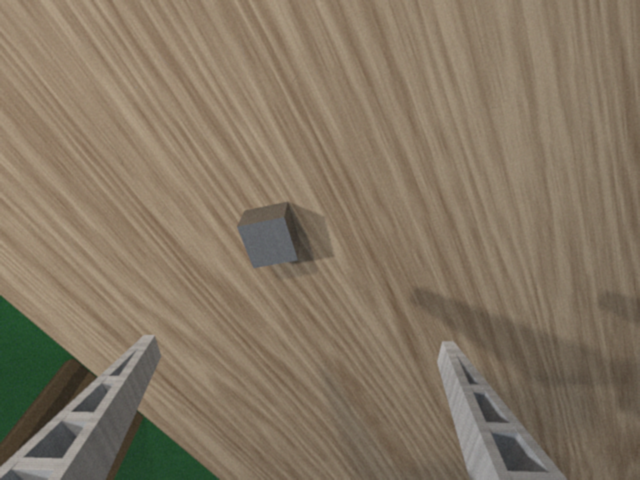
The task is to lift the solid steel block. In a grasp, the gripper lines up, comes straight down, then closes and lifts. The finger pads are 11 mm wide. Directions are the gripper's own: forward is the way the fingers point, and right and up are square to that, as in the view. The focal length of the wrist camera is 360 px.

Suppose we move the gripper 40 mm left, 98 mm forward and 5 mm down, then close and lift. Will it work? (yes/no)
yes

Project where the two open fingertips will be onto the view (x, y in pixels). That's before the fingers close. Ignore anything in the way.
[161, 227] and [328, 229]

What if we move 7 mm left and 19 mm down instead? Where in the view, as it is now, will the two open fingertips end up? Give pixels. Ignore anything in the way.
[151, 380] and [412, 386]

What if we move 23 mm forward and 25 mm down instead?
[191, 346] and [416, 351]

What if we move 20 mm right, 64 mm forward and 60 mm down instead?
[258, 337] and [427, 340]

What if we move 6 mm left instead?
[142, 345] and [423, 351]
